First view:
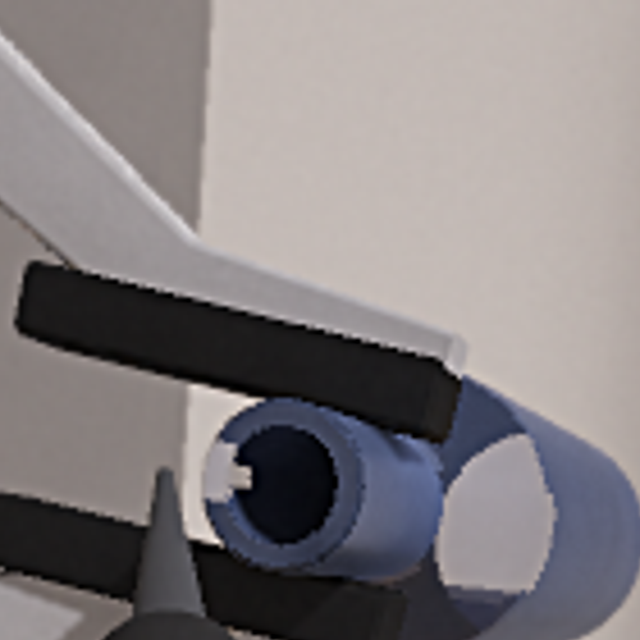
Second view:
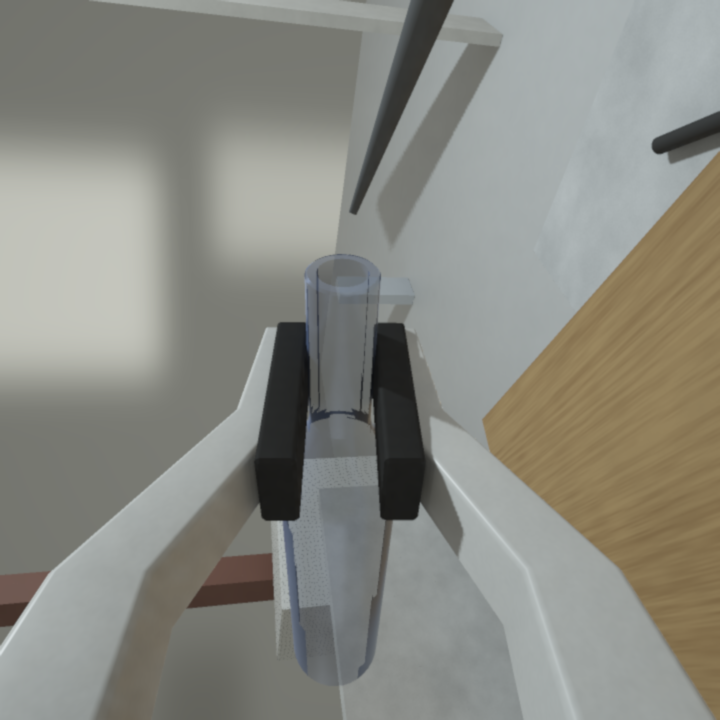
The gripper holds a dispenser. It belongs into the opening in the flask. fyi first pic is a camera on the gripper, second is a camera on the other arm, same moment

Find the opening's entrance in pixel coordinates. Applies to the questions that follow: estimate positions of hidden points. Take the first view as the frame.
x=280, y=485
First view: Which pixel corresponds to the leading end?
x=164, y=475
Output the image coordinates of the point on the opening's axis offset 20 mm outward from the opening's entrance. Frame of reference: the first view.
x=205, y=469
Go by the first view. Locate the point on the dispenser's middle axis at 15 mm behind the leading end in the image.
x=167, y=567
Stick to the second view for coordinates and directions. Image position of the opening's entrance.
x=342, y=272
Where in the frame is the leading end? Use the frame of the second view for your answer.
x=352, y=213
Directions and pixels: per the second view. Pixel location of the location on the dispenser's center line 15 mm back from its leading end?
x=395, y=99
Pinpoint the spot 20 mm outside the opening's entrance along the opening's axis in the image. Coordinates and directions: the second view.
x=345, y=141
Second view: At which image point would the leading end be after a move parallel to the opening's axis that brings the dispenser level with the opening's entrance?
x=350, y=290
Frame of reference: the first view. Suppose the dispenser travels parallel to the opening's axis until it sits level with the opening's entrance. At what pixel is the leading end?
x=213, y=484
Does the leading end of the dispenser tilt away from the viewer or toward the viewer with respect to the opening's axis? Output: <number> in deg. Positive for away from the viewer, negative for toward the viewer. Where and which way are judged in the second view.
-22
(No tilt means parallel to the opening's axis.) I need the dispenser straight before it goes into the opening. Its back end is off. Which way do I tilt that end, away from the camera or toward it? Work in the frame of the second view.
Toward the camera.
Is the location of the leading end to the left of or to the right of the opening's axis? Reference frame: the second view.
Right
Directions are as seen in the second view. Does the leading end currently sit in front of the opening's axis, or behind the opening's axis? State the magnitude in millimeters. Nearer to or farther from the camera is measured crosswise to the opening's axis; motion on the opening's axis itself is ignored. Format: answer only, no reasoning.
4.7 mm in front
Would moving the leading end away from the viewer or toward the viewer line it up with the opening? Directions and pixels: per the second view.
Away
